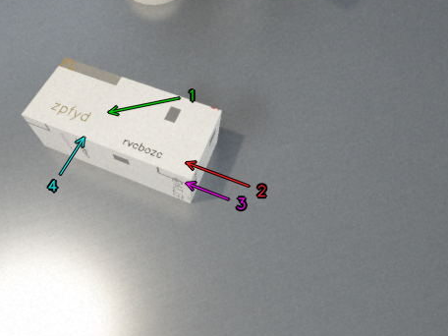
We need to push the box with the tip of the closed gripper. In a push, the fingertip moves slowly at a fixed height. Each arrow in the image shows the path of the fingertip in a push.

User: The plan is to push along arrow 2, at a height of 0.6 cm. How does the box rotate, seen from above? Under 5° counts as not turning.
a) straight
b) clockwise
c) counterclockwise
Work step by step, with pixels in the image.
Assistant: The push goes from [248, 186] to [186, 162].
In the image, it goes mostly left.
The center of mass is at [126, 129]. Projected to the push's height, it's at [130, 140].
The push's line passes through the center of mass.
Pushing left, through the center of mass, slides it with almost no turn.
Answer: a
